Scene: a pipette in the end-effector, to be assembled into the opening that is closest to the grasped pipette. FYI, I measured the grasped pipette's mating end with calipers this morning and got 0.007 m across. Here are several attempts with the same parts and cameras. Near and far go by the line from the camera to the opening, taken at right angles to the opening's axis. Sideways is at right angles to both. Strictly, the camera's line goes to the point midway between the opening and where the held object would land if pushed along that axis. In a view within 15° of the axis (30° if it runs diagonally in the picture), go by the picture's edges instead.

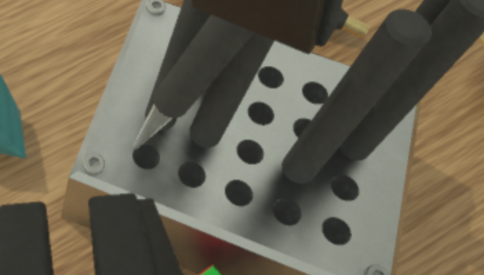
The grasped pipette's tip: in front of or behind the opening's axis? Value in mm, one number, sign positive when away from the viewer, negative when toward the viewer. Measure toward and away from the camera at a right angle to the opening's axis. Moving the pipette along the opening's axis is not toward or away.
+1.4

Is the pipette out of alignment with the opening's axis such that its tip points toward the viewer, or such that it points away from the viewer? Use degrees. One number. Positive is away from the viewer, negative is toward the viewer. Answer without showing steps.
0

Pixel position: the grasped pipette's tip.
(135, 147)

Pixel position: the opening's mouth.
(146, 156)

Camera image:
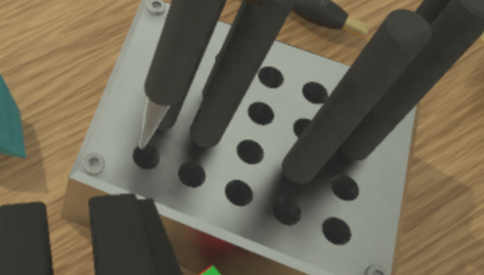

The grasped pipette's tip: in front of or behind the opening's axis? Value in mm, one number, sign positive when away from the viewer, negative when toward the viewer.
-3.5

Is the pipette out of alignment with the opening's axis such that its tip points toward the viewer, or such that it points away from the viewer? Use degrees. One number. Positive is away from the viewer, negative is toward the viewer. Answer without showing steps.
-1

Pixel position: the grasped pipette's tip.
(141, 146)

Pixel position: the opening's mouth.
(146, 156)

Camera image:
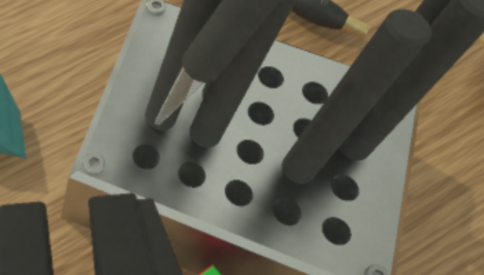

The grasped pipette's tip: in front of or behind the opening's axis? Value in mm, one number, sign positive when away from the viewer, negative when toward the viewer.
+1.2

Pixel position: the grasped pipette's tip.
(157, 122)

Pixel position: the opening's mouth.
(146, 156)

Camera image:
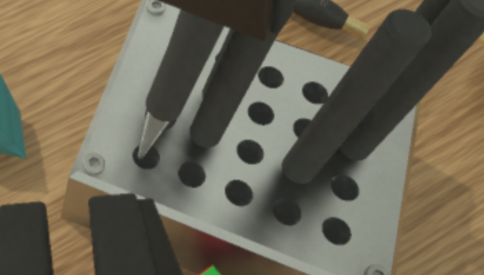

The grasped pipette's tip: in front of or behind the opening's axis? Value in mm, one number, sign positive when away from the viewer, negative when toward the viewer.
-1.3

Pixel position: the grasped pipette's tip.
(140, 156)

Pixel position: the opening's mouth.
(146, 156)

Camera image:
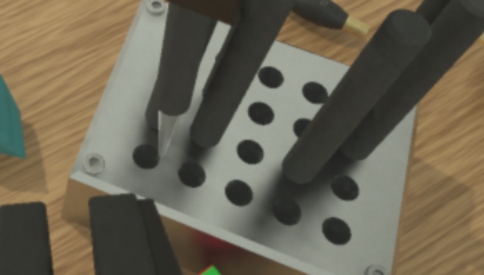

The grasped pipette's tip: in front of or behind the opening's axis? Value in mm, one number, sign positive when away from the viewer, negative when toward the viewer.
+2.4

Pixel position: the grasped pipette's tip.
(161, 155)

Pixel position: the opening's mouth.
(146, 156)

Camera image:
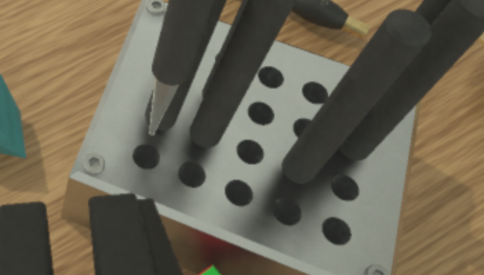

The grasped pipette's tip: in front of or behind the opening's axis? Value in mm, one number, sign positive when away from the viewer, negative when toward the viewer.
+1.9

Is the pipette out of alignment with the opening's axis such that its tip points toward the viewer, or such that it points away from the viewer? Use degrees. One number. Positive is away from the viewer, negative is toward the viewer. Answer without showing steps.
-3

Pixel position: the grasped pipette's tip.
(151, 133)

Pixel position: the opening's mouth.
(146, 156)

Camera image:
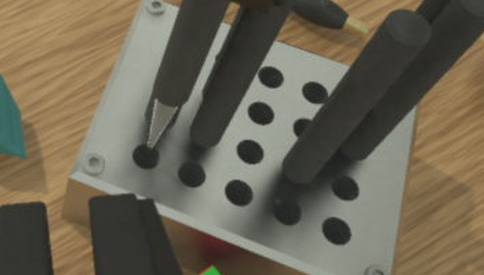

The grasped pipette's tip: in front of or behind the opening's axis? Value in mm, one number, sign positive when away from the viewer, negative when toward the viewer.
0.0

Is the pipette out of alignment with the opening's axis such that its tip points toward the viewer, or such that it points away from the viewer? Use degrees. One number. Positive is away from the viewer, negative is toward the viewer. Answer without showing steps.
0

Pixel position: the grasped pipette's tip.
(150, 146)

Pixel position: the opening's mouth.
(146, 156)

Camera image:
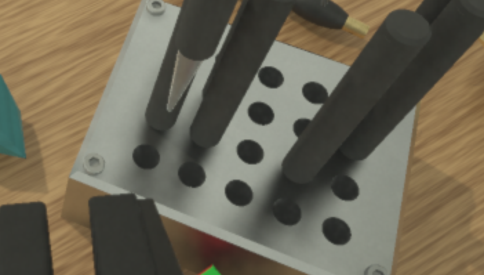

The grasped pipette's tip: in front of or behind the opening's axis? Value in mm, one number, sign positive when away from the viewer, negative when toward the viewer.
+0.6

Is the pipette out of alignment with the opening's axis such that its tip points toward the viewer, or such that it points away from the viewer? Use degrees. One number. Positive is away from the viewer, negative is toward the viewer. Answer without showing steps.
0

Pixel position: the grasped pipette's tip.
(169, 109)

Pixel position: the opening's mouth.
(146, 156)
